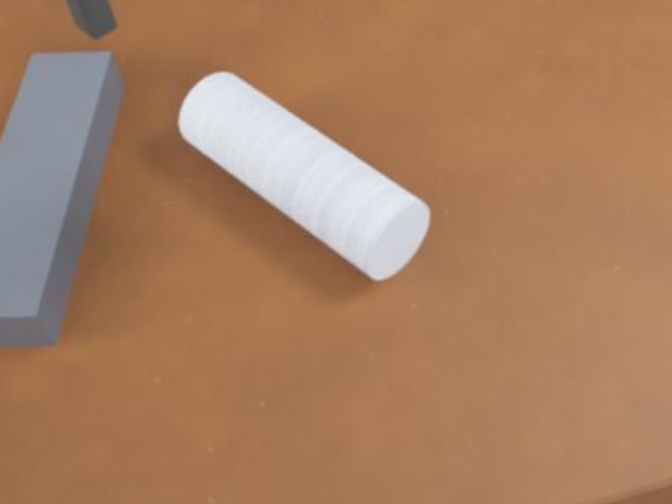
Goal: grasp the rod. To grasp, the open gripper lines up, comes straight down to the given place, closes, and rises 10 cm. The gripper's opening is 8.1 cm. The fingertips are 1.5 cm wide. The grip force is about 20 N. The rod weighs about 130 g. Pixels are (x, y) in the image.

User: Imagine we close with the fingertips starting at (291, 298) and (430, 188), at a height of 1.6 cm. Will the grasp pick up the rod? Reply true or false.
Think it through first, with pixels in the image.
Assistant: Way in: clear.
The fingers overlap it by 2.3 cm from their tips.
Width at the pads: 3.7 cm
Once gripped, the pads press on it head-on.
Weight: about 130 g
Center of mass: (300, 171), 4.7 cm horizontally from the middle of where it's gripped
The pads can hold that.
Answer: true
